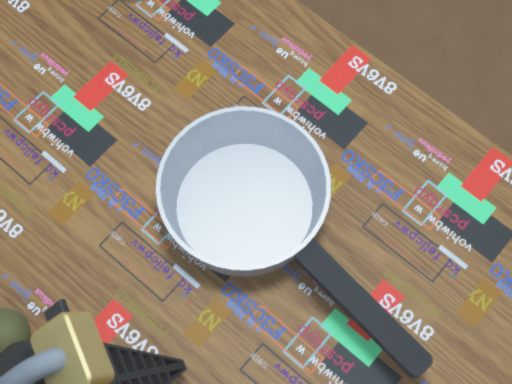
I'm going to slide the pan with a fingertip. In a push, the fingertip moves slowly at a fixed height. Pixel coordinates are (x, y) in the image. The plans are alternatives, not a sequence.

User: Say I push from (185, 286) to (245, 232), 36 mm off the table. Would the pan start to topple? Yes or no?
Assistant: No

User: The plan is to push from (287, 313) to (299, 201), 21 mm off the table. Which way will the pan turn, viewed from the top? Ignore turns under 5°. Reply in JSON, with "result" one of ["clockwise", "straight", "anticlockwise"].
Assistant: {"result": "anticlockwise"}

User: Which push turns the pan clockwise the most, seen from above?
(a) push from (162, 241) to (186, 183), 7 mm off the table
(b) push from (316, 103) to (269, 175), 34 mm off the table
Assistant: (a)

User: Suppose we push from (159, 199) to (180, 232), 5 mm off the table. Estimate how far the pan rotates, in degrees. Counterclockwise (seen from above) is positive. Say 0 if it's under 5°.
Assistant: 14
